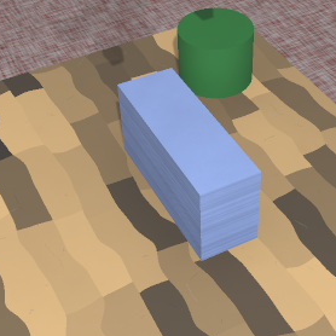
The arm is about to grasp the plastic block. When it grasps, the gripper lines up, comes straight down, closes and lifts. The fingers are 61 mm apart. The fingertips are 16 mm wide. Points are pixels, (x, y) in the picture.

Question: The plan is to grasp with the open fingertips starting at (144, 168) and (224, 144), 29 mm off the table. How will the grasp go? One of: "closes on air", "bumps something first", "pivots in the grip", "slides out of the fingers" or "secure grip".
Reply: secure grip
